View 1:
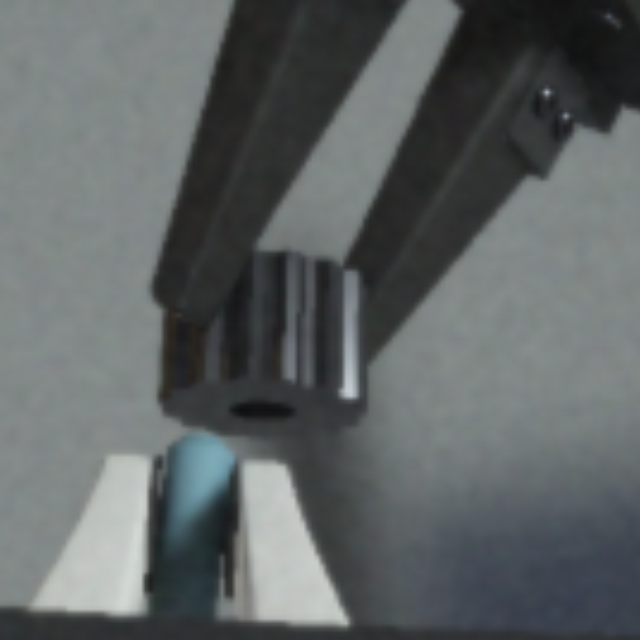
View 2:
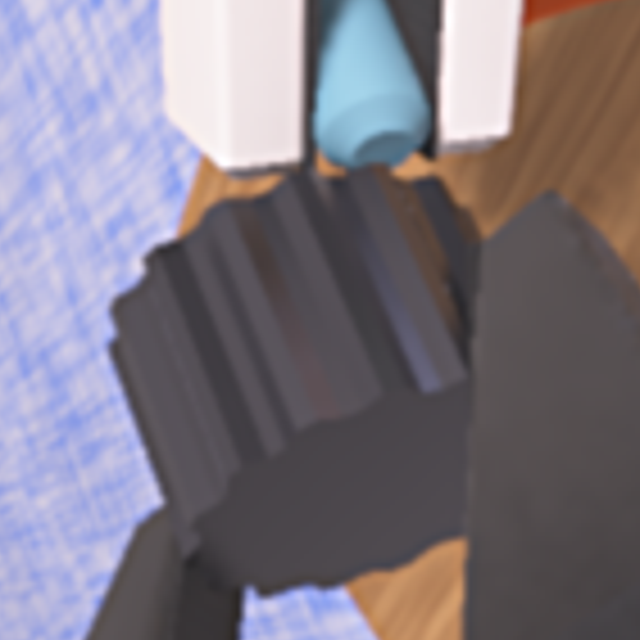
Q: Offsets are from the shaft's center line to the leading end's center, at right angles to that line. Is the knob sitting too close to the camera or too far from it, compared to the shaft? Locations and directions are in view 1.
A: Too far
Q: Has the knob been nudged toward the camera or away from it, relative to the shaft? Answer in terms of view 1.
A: Away from it
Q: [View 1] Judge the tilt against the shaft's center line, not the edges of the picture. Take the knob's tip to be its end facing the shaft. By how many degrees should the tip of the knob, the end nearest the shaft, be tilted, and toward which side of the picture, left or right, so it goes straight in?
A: 3° to the left
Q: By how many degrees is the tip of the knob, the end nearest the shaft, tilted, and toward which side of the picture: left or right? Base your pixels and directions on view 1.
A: 3° to the right
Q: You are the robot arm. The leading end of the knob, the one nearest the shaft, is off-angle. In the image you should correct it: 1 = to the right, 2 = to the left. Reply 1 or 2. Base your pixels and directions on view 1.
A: 2
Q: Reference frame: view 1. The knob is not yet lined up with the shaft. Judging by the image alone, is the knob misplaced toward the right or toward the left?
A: Toward the right
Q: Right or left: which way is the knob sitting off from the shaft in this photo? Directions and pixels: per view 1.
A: right
